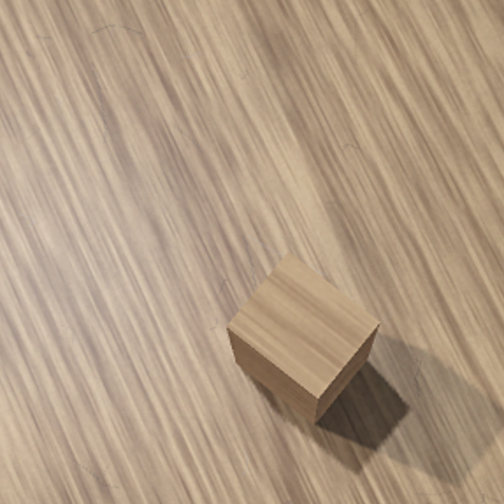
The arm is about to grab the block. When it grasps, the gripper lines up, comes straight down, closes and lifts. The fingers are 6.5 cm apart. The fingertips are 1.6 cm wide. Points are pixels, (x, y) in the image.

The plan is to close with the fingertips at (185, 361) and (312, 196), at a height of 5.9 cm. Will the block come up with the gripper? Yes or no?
No
